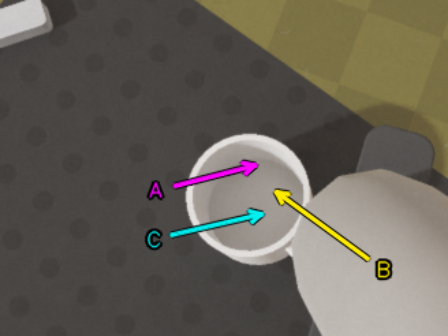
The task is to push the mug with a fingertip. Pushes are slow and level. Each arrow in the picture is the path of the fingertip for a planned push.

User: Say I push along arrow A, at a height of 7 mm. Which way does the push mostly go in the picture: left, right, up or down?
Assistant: right

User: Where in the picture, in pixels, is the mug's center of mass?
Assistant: (261, 210)

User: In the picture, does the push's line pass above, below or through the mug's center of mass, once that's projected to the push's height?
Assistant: Above it

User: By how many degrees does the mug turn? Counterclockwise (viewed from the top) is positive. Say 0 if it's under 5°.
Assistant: -30
